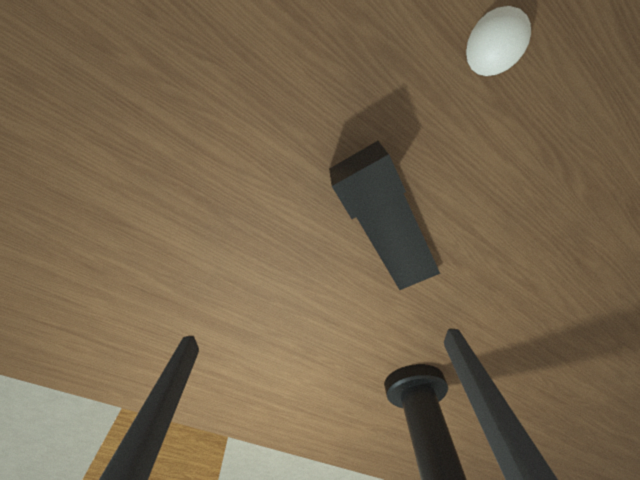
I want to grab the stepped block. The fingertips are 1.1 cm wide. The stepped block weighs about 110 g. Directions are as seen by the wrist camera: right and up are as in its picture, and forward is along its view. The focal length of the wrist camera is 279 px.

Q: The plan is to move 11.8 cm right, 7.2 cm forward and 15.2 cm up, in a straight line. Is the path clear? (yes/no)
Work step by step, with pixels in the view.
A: Path of the gripper's tip: (321, 339) to (498, 71)
Height above the table: 16.3 cm to 2.3 cm
Nothing is in the way.
Answer: yes

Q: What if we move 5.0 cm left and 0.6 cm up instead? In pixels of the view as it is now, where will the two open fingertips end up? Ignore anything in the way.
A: (73, 327) and (322, 321)

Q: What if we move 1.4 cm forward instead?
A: (210, 331) and (432, 325)
